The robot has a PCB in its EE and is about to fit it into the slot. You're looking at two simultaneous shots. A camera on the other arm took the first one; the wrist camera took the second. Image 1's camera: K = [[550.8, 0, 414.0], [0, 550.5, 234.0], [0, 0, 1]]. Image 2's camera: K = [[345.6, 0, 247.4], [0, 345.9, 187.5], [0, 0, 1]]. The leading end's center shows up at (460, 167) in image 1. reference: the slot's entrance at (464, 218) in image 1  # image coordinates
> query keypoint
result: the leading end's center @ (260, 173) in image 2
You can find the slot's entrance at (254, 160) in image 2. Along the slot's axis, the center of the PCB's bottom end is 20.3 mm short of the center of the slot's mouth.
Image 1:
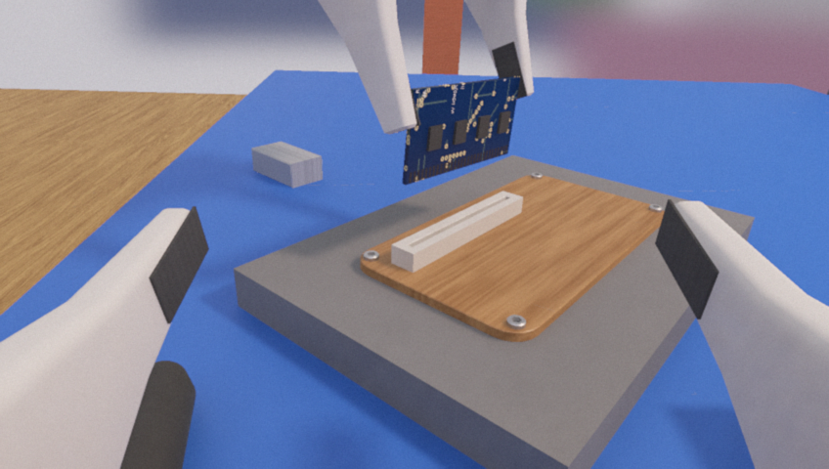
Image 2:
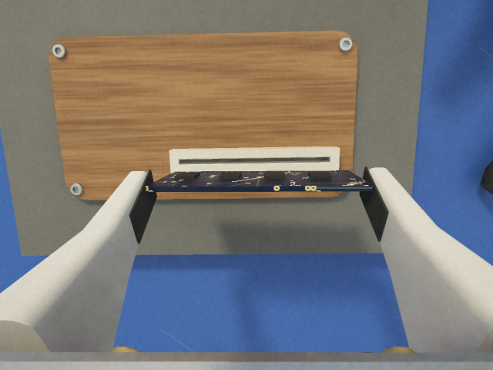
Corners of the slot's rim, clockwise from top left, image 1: (408, 244), (505, 196), (509, 197), (413, 246)
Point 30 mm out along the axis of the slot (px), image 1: (470, 140)
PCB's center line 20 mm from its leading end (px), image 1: (467, 111)
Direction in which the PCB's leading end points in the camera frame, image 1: [-0.09, 0.91, 0.41]
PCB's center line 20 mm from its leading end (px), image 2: (257, 182)
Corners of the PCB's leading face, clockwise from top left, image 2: (178, 171), (346, 170), (345, 174), (178, 175)
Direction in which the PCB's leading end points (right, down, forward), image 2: [0.08, -0.19, 0.98]
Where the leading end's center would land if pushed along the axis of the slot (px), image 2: (259, 164)
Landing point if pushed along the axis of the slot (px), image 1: (457, 219)
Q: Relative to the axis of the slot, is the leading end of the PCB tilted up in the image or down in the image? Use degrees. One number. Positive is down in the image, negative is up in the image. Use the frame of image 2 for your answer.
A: 1
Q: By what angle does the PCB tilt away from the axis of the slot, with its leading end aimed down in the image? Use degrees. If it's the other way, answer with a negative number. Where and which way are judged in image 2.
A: 1
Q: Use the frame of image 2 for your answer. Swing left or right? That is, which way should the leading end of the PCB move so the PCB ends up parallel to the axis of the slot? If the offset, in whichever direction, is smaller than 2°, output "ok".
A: Left
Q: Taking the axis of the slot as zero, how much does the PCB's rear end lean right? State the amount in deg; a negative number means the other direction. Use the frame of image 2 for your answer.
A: -3
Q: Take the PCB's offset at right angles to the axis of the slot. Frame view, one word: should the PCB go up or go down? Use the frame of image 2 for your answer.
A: up
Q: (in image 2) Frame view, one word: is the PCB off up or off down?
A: down
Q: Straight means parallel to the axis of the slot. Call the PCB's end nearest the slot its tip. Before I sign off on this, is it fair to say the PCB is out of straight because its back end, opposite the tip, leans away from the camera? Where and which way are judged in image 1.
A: Yes
